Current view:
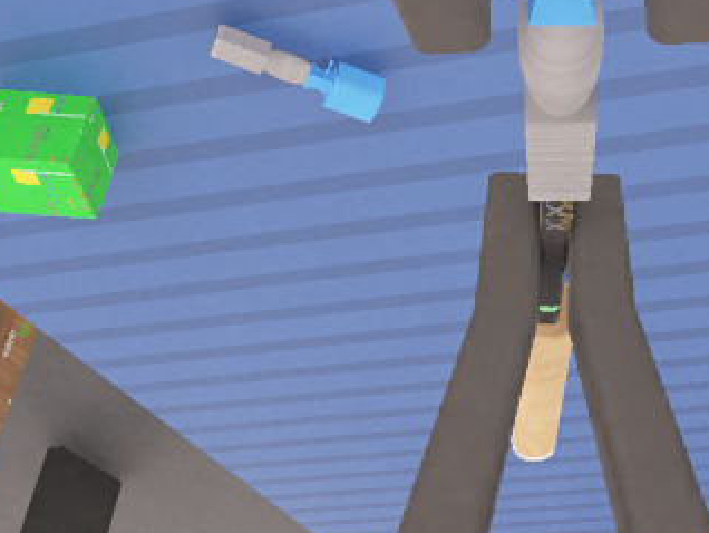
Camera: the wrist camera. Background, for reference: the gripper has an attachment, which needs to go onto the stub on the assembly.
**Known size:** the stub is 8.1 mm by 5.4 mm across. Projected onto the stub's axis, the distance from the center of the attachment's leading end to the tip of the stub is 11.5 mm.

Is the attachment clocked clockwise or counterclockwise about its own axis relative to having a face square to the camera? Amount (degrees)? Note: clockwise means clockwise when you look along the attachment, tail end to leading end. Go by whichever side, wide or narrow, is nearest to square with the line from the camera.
1.5 degrees counterclockwise
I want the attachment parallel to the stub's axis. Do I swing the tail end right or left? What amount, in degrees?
2.3 degrees right
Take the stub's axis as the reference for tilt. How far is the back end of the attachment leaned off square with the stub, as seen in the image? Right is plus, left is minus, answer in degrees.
-2.3°
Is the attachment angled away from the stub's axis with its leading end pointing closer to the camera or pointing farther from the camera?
Farther
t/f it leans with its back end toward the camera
true
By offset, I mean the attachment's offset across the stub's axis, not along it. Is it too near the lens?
Yes
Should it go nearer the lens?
No
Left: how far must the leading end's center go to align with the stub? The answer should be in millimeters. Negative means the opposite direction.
-0.2
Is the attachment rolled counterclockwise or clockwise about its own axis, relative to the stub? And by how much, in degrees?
0.0 degrees
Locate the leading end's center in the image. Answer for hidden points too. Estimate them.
(559, 167)
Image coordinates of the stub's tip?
(557, 199)
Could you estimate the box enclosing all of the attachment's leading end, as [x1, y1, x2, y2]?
[528, 133, 590, 202]
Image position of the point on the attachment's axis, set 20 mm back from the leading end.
(560, 95)
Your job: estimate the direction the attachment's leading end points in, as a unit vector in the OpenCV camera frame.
[0.01, 0.41, 0.91]
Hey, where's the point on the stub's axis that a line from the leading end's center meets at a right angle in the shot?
(560, 160)
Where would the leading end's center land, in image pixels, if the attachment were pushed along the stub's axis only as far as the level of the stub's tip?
(555, 205)
